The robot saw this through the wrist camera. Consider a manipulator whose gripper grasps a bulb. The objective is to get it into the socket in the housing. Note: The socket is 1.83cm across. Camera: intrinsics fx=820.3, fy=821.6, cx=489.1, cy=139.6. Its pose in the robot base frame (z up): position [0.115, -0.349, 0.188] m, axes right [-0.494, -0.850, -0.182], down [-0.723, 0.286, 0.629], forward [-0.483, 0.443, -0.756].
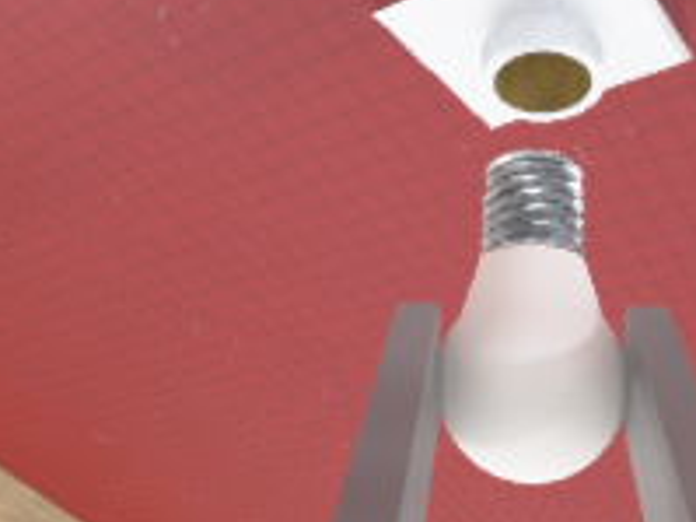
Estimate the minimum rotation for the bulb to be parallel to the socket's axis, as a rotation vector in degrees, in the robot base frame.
[4, 4, 1]
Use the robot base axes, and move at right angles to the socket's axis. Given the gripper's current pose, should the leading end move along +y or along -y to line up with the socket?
-y
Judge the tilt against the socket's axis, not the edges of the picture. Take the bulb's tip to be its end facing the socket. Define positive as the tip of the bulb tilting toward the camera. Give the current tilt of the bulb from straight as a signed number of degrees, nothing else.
6
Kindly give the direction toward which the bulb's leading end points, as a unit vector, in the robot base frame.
[0.38, -0.07, -0.92]
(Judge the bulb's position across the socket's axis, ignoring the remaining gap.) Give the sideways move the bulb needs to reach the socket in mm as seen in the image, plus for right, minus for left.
+1.8 mm
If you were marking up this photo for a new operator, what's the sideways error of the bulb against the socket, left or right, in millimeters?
Left, 1.8 mm
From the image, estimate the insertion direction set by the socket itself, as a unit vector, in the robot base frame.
[0.31, 0.00, -0.95]
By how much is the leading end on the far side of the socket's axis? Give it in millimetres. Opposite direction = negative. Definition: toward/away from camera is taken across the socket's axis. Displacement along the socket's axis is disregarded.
+1.3
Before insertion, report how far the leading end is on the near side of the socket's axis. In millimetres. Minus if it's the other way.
-1.3
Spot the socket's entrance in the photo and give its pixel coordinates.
(542, 84)
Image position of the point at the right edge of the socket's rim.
(592, 83)
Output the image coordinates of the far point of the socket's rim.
(542, 114)
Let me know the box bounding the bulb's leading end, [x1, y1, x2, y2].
[488, 149, 578, 190]
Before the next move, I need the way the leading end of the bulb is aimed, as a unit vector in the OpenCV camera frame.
[0.04, -0.87, 0.48]
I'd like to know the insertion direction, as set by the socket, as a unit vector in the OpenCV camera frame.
[0.02, -0.82, 0.57]
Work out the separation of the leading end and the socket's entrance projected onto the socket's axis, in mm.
17.9
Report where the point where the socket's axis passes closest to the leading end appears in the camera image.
(544, 166)
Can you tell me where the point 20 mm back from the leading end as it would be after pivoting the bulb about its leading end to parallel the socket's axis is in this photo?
(534, 278)
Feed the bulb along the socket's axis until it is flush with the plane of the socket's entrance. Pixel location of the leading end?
(532, 88)
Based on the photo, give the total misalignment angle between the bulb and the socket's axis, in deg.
6
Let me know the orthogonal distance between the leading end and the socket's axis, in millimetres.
2.2
